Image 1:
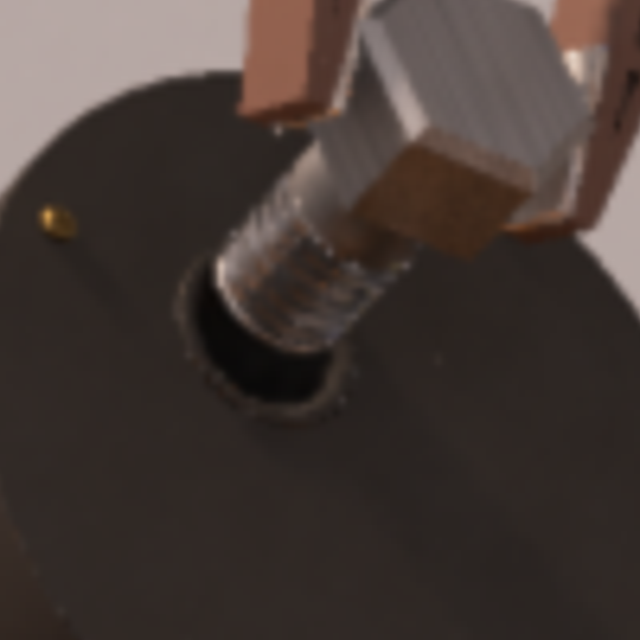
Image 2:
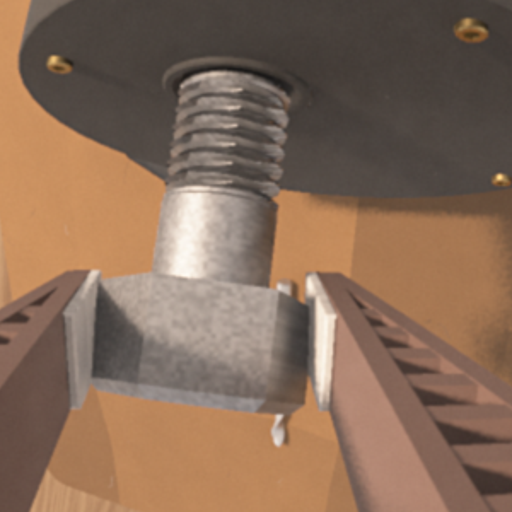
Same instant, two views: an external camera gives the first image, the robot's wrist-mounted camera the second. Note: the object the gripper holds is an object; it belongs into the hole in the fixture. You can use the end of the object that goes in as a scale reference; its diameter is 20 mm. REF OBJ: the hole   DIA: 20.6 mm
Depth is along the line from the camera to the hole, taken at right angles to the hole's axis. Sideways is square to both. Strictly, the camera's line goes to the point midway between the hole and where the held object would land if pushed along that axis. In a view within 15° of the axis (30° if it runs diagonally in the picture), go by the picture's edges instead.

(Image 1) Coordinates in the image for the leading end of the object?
[278, 292]

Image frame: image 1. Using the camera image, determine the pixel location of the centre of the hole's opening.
[271, 332]

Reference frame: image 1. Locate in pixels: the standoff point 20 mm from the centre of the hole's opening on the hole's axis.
[348, 255]

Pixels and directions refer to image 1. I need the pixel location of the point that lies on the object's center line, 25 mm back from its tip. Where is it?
[373, 189]

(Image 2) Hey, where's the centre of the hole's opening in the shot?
[236, 94]

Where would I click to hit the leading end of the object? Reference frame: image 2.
[235, 94]

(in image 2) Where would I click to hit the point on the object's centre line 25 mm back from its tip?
[216, 232]

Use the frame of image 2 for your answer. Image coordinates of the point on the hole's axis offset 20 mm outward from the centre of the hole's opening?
[224, 199]

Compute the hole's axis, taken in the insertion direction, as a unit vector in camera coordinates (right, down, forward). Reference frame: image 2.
[0.12, -0.99, 0.08]

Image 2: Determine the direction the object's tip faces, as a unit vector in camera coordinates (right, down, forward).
[0.13, -0.98, 0.13]

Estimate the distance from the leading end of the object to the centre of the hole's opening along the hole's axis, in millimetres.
2.0

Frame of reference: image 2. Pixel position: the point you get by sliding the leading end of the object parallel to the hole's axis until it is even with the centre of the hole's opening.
[236, 83]

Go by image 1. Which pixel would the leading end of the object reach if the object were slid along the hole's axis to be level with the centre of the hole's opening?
[270, 300]

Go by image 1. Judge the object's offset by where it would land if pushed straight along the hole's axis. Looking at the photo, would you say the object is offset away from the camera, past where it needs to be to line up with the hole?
Yes

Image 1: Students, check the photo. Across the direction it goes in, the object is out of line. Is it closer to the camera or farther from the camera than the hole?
Farther

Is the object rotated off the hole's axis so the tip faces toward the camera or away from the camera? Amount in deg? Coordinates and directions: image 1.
1.6° toward

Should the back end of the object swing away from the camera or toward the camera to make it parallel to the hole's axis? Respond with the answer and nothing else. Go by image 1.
toward

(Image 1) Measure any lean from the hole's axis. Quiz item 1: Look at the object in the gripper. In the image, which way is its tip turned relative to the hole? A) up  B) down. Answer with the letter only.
B

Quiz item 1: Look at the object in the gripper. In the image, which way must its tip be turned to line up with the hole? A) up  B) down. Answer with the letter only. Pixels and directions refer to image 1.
A

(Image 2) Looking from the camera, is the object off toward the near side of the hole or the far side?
Near side

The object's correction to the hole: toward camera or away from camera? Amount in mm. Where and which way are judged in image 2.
Away from camera, 5.0 mm.
